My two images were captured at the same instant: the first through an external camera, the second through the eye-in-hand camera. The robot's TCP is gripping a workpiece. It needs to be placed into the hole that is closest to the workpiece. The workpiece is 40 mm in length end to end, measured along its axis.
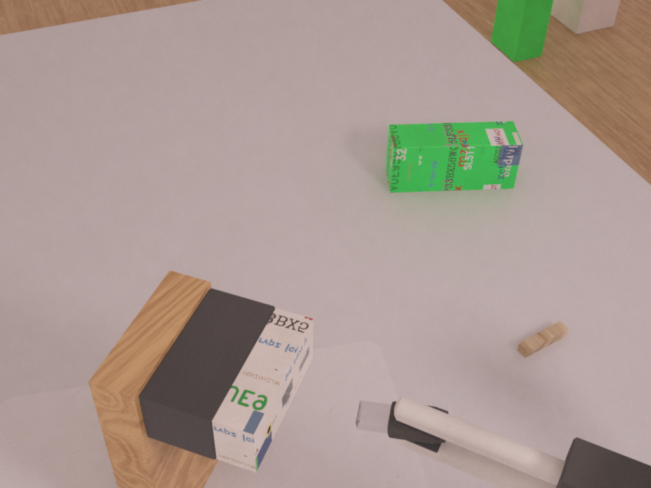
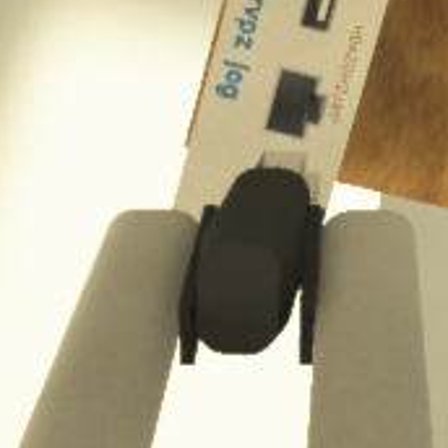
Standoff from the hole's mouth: 35.3 mm
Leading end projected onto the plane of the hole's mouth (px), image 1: (287, 392)
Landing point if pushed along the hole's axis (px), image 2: (292, 102)
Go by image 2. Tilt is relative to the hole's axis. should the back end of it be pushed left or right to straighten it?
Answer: right
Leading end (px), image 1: (358, 414)
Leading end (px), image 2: (284, 187)
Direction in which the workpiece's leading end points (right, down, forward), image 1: [-0.96, -0.08, 0.25]
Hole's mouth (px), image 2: (292, 103)
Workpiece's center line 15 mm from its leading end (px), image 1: (390, 419)
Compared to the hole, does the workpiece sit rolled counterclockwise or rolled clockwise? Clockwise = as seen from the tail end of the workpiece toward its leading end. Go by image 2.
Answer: Counterclockwise
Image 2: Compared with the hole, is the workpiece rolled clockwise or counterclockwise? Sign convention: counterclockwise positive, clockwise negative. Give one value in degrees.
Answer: 14
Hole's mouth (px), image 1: (287, 393)
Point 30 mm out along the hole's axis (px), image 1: (347, 411)
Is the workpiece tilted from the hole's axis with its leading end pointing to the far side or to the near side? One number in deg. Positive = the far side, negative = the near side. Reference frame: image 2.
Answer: 8
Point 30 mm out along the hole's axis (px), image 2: (285, 174)
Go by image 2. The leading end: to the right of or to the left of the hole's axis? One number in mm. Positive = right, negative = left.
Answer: 0.0
